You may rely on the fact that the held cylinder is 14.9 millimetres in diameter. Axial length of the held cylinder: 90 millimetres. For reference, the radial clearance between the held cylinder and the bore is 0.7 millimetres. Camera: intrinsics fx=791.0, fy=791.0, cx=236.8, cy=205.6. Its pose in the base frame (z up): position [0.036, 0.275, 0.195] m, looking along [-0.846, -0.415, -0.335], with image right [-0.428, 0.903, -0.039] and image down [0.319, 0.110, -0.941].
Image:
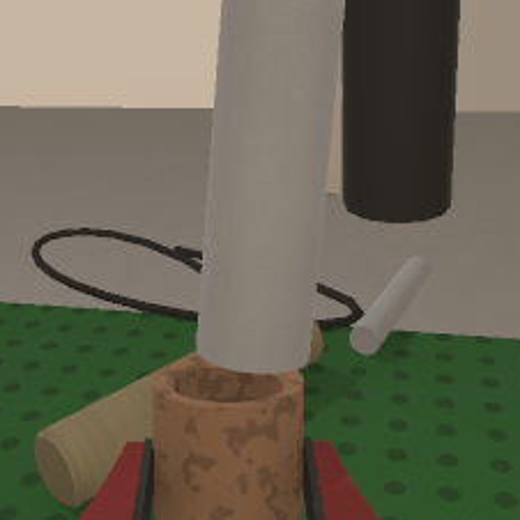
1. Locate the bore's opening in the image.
(228, 378)
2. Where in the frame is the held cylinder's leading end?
(252, 351)
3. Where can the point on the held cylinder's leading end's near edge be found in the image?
(253, 373)
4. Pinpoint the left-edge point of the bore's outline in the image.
(173, 378)
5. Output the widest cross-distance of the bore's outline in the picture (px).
110
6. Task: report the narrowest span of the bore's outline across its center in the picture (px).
39
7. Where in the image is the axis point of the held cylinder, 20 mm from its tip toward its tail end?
(265, 202)
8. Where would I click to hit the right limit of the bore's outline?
(283, 378)
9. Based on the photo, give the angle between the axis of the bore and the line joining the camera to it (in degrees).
70
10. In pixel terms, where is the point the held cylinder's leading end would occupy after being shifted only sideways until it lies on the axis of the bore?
(228, 325)
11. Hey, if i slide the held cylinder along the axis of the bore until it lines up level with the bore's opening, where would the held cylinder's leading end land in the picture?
(252, 411)
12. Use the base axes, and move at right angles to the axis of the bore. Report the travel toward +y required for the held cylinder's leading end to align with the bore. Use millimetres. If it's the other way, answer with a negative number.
-8
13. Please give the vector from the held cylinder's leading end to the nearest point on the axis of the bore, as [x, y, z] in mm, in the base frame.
[-9.2, -8.2, -2.3]
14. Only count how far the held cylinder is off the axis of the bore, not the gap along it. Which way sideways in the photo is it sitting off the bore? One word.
right
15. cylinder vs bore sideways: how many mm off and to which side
3 mm, right
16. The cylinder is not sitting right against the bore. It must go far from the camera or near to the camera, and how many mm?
Far from the camera, by 12 mm.
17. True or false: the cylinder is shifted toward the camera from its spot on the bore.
True
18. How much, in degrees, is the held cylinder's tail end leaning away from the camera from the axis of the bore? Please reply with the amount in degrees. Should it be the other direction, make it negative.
-2
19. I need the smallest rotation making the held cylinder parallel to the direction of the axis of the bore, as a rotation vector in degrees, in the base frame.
[5, 0, 1]
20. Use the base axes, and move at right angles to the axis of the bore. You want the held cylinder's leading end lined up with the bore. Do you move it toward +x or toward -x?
-x
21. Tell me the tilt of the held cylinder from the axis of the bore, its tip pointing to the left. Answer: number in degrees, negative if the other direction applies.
5
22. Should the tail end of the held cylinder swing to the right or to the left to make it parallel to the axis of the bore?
Left
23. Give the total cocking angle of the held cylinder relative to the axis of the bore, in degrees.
5
